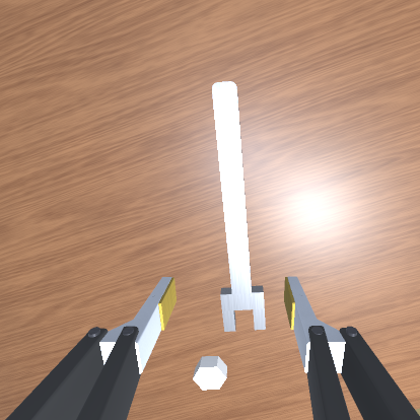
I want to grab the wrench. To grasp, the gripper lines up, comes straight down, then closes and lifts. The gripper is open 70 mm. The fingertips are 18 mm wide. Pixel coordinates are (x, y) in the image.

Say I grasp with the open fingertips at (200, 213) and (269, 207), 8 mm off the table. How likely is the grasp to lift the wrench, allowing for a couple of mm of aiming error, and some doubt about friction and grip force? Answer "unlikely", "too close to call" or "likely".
likely
